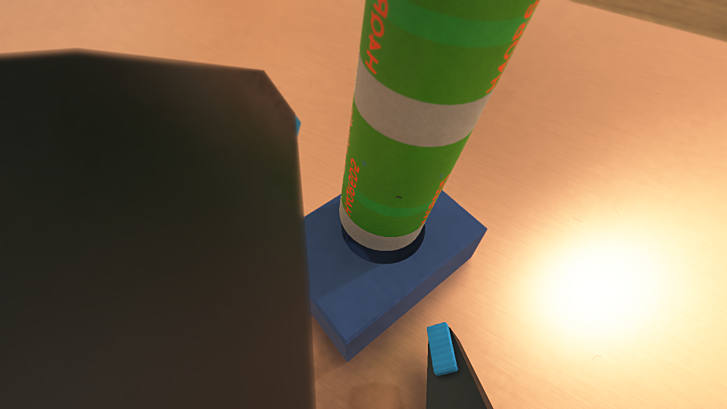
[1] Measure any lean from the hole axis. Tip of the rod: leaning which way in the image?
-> Left

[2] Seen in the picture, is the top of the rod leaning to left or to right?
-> right

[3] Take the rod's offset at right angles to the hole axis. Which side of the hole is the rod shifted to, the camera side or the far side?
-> The far side, 1.6 mm.

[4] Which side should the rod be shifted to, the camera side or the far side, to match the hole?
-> The camera side, 1.6 mm.

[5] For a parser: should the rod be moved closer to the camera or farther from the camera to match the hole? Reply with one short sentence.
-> It should be moved closer to the camera.

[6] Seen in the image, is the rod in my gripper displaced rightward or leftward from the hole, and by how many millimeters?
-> Leftward, 1.3 mm

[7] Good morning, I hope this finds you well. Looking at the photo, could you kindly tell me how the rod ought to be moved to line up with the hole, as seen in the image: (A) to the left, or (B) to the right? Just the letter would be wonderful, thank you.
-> B

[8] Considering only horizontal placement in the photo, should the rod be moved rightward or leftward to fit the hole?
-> It should be moved rightward.
